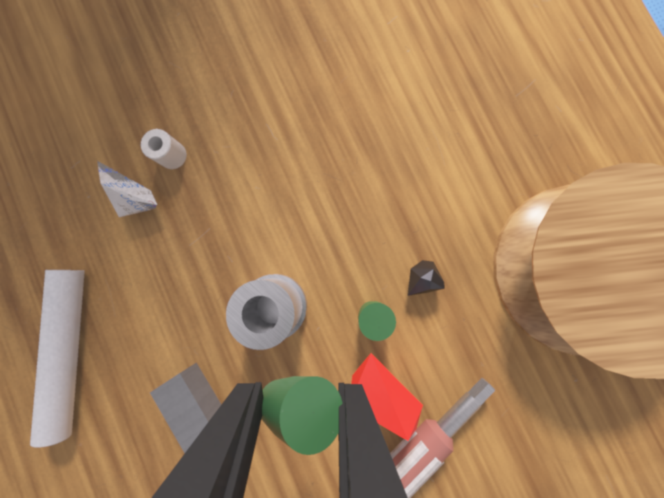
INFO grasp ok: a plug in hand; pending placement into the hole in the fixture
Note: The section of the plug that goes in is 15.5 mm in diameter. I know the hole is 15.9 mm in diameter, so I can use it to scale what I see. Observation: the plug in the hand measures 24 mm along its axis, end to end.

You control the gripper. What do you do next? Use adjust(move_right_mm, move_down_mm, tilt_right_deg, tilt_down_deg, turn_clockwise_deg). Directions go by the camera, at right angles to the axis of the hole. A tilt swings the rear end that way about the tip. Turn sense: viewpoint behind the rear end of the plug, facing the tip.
adjust(-15.4, -21.3, -30, 15, 0)

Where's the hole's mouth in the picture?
(260, 314)

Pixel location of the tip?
(279, 402)

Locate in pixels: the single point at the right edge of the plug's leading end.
(299, 401)

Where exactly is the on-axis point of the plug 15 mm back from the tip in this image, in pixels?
(297, 408)

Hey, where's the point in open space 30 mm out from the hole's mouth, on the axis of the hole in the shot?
(235, 327)

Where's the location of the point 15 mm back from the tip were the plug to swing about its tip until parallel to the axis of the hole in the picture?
(267, 428)

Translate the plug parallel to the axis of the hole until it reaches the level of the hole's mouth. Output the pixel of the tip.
(295, 366)

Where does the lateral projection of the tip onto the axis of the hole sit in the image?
(230, 330)

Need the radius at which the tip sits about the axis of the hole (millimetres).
26
